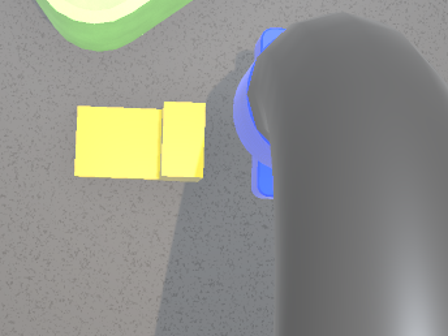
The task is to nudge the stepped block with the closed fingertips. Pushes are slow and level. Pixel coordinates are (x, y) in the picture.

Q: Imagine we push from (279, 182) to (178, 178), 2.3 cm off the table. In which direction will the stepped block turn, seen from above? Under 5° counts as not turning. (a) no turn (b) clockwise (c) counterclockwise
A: b
